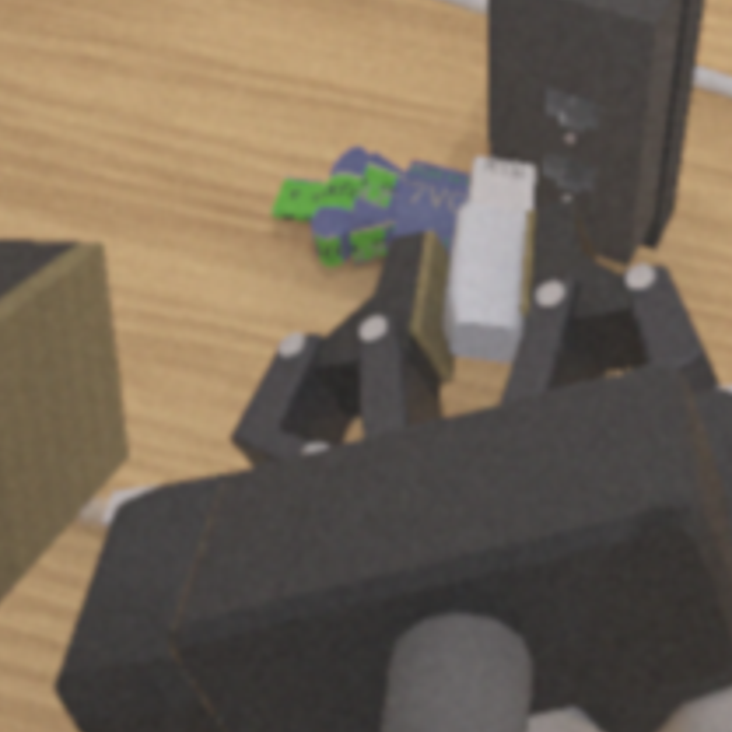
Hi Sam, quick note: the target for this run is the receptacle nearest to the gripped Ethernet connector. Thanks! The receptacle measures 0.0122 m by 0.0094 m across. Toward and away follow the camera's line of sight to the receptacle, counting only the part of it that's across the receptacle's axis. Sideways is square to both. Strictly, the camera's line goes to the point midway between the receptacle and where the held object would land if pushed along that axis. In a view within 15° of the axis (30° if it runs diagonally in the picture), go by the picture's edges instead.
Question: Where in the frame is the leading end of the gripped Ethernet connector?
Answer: (502, 172)
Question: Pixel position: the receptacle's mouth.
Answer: (572, 108)
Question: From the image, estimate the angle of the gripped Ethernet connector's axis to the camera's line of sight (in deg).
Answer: 45°
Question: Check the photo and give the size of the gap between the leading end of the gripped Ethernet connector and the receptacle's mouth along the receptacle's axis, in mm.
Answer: 23.4 mm
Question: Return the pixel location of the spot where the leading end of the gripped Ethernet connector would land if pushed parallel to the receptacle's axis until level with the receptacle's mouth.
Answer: (548, 100)
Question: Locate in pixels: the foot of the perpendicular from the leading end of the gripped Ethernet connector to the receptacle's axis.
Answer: (527, 181)
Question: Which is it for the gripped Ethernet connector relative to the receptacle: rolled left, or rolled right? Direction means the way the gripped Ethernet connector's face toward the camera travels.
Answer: right
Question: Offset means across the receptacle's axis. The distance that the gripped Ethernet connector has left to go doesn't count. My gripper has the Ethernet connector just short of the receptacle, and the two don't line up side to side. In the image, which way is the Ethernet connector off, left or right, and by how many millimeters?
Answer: Left, 5.2 mm
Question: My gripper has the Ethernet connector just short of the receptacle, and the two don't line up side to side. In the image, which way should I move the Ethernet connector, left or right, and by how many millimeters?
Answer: Right, 5.2 mm
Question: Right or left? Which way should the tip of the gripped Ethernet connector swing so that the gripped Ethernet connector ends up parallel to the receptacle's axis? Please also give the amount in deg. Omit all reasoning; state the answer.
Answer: right, 19°
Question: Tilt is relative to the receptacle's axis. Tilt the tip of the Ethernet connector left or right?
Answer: Right
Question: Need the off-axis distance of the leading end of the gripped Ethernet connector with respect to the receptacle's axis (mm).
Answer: 5.5 mm
